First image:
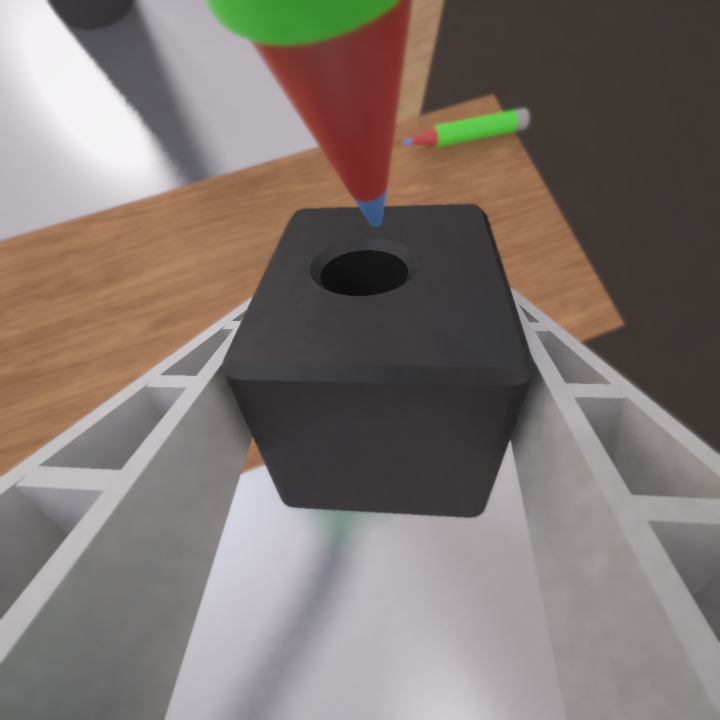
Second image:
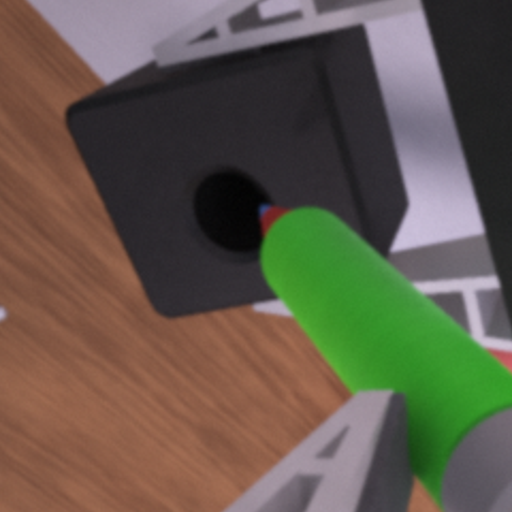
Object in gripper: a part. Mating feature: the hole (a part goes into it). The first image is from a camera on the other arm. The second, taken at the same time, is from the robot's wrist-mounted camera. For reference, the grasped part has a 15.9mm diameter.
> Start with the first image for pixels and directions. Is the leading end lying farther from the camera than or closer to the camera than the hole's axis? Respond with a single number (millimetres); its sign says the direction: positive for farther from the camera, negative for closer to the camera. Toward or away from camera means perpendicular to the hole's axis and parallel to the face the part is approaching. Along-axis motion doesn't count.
-14

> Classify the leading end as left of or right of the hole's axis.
Right

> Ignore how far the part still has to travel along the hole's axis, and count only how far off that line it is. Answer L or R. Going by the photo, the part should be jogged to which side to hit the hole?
L

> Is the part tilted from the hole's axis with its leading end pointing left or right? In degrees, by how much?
7° right

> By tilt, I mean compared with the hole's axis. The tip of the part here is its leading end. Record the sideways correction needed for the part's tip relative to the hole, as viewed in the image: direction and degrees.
Left, 7°

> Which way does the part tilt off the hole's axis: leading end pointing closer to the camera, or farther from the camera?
Farther

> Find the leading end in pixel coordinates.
[376, 221]

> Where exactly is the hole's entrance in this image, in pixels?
[363, 264]

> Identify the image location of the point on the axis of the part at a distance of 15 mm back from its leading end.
[356, 133]

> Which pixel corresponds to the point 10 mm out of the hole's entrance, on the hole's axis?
[360, 212]

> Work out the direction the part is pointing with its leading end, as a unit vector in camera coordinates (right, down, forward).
[0.17, 0.26, 0.95]

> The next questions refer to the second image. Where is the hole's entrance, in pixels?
[230, 216]

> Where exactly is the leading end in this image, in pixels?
[264, 209]

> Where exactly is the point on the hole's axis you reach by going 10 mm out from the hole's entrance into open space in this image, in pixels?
[215, 233]

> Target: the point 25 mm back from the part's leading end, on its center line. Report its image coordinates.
[301, 249]

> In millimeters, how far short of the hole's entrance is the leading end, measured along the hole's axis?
15 mm

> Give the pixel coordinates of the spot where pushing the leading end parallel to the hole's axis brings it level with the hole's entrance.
[284, 185]

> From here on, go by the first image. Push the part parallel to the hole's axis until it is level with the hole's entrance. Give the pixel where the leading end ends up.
[379, 308]

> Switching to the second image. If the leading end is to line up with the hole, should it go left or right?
Left

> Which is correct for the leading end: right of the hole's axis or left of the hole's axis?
Right

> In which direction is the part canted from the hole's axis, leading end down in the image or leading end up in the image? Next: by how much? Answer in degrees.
2° down

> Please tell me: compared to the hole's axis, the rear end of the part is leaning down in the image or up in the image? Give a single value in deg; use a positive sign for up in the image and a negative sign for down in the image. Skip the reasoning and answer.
2

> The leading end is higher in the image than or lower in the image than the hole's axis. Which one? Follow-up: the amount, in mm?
7 mm higher

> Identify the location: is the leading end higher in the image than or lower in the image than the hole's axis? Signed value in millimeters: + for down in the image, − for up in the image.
-7
